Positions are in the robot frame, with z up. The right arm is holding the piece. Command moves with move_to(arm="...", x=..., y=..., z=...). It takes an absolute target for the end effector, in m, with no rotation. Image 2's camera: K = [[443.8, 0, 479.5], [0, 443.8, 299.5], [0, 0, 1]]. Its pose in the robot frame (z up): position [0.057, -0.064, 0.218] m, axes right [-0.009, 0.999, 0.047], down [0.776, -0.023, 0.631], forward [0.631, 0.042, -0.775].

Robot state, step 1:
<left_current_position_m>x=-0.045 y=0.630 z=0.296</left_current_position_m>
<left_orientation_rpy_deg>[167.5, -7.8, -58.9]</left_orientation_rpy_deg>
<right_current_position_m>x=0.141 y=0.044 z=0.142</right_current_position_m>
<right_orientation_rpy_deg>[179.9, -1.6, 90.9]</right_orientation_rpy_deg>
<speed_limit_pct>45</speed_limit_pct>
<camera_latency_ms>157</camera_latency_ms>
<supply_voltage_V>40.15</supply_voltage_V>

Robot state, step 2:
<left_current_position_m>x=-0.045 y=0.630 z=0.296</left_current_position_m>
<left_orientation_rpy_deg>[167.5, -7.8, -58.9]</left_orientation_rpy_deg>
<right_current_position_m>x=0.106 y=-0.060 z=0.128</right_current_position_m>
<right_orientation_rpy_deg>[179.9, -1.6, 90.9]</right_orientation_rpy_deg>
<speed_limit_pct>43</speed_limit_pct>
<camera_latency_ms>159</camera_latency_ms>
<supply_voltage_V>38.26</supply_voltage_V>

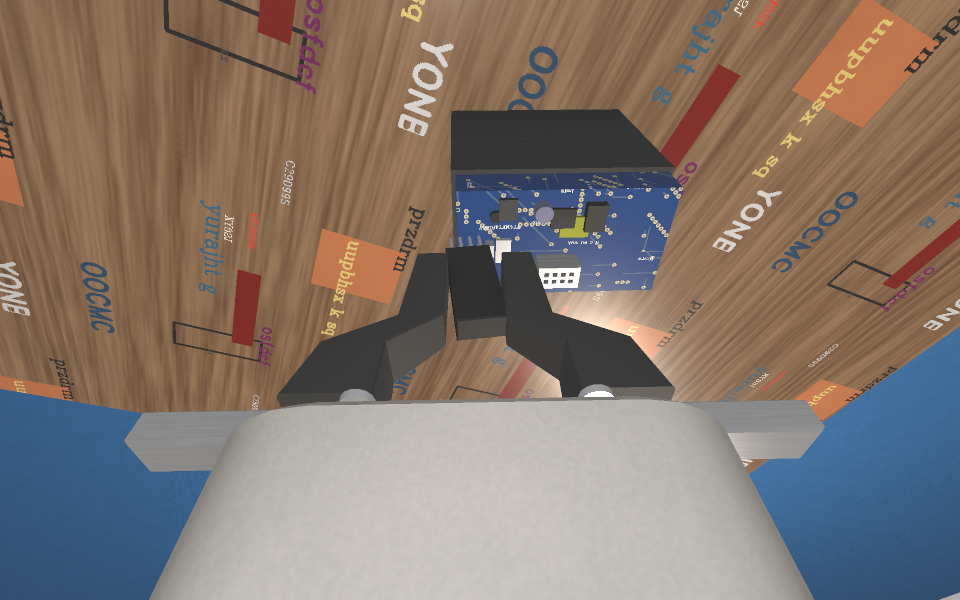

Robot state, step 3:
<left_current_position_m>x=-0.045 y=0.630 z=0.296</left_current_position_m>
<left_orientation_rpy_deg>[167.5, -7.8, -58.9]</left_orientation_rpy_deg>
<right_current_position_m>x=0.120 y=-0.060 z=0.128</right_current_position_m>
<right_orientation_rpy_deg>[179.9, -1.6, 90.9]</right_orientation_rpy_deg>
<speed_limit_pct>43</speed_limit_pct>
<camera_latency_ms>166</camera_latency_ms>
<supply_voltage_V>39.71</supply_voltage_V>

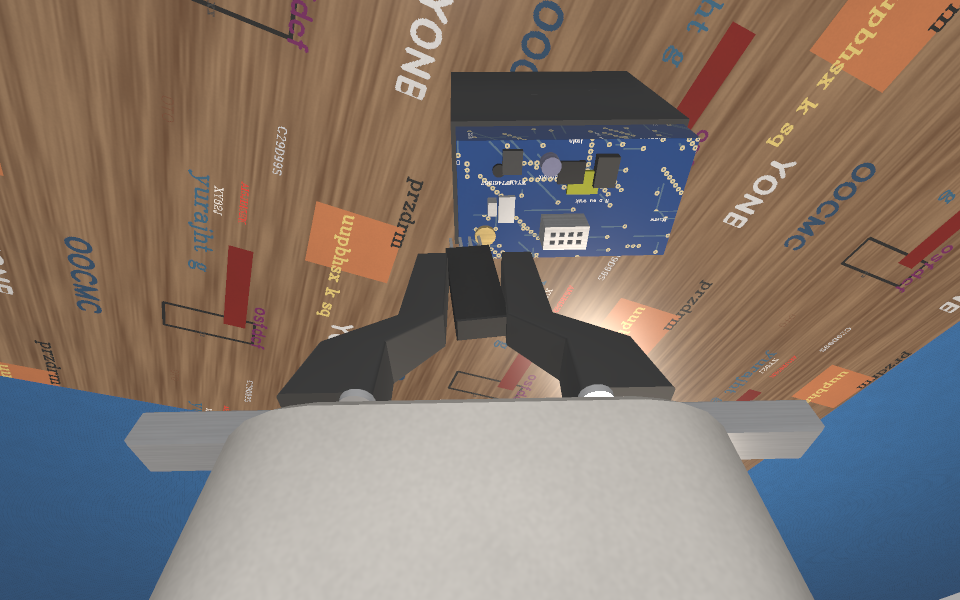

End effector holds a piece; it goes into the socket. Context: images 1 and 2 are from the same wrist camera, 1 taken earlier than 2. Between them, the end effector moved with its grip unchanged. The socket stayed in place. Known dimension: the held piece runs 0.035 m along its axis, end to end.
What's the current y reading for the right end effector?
-0.060 m
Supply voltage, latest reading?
39.71 V
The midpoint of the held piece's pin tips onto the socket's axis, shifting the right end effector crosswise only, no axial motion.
move_to(arm="right", x=0.122, y=-0.031, z=0.128)
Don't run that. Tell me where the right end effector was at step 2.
x=0.106 y=-0.060 z=0.128
